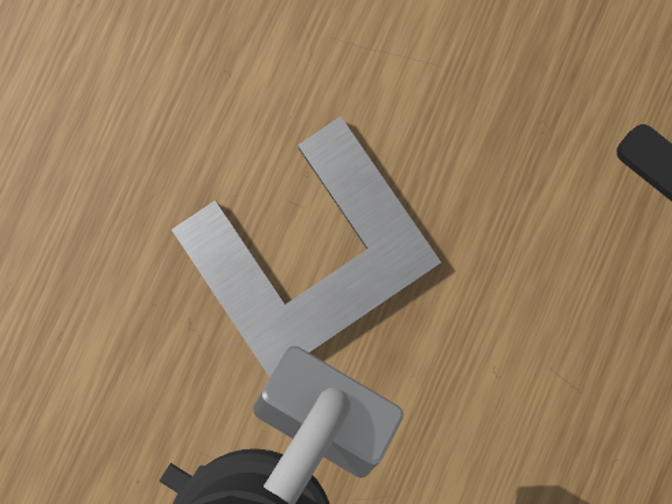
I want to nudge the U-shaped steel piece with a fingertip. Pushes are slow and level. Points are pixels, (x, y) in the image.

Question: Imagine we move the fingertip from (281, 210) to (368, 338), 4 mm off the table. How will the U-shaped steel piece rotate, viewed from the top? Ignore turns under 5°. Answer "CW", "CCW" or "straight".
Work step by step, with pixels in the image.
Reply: In the image, it goes mostly down.
The center of mass is at (314, 258).
The push's line passes through the center of mass.
Pushing down, through the center of mass, slides it with almost no turn.
Answer: straight
